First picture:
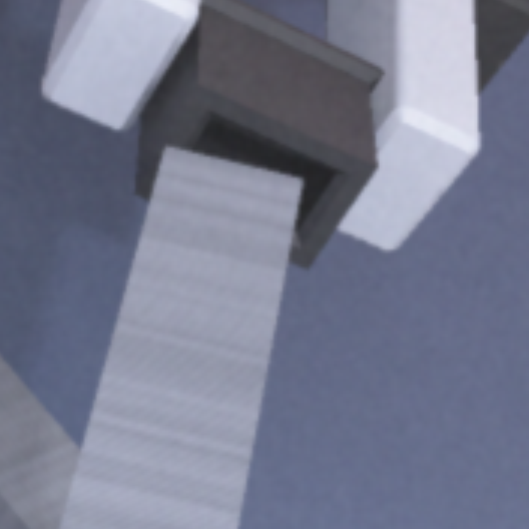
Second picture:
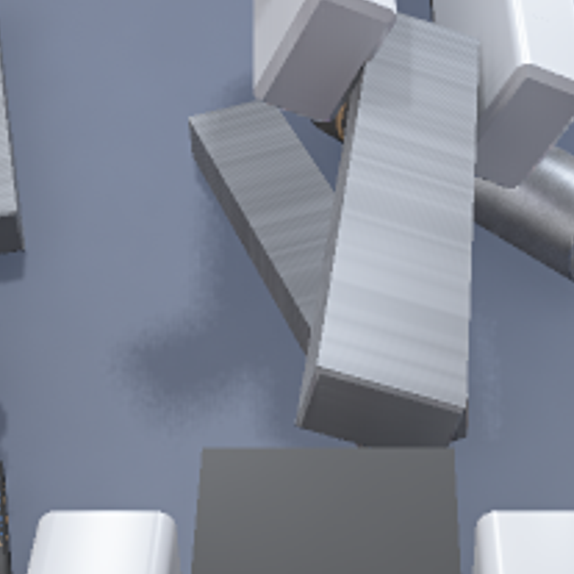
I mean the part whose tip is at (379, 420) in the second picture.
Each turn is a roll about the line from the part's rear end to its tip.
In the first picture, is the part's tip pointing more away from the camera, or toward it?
Away
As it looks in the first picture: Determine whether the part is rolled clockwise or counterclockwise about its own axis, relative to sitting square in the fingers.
Clockwise
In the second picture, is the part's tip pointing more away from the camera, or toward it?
Toward
